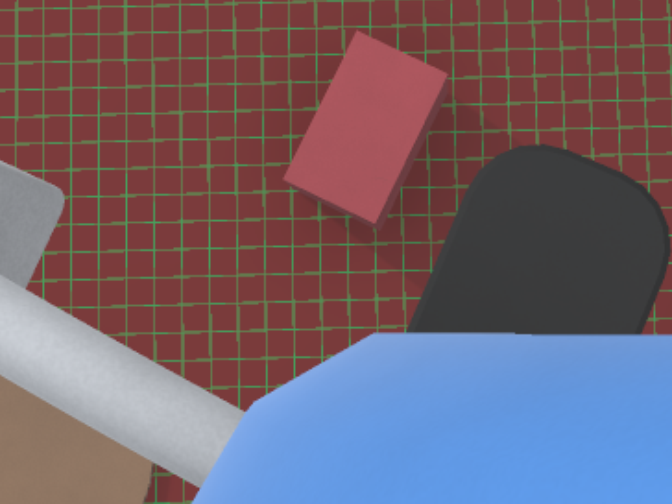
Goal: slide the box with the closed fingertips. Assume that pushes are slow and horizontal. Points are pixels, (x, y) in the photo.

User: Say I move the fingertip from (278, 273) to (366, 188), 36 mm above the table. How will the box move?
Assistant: It slides, and turns counterclockwise by about 10° (seen from above).
